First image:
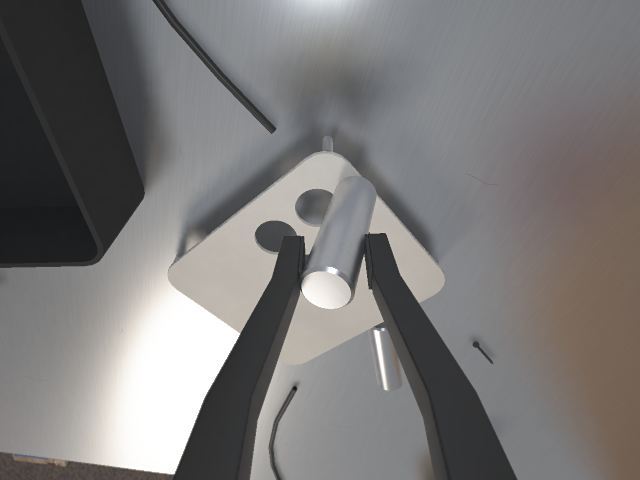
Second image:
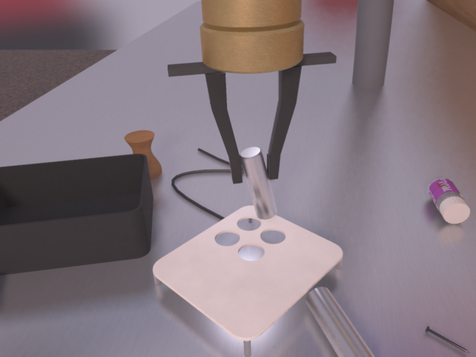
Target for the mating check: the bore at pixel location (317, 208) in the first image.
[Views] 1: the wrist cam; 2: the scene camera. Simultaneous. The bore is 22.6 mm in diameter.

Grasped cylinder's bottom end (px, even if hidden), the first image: (356, 193)
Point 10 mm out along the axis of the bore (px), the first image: (317, 219)
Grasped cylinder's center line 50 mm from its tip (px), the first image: (336, 257)
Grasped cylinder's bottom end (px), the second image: (267, 213)
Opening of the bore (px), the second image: (249, 223)
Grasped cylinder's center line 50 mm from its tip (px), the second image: (255, 169)
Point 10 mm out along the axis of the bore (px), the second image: (248, 214)
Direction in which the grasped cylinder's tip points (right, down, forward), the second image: [0.25, 0.82, 0.51]
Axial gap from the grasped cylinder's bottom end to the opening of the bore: 2 mm
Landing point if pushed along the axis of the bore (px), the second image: (267, 215)
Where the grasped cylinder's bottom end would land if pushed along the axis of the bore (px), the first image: (355, 191)
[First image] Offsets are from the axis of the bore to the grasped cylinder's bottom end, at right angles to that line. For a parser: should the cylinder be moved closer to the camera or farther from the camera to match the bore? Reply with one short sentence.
It should be moved farther from the camera.
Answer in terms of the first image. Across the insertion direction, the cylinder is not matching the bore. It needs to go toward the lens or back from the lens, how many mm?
Back from the lens, 9 mm.
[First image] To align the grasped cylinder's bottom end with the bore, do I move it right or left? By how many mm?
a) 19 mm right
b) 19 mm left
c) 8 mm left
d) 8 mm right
b
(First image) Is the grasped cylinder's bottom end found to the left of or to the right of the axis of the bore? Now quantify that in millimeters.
Right, 19 mm
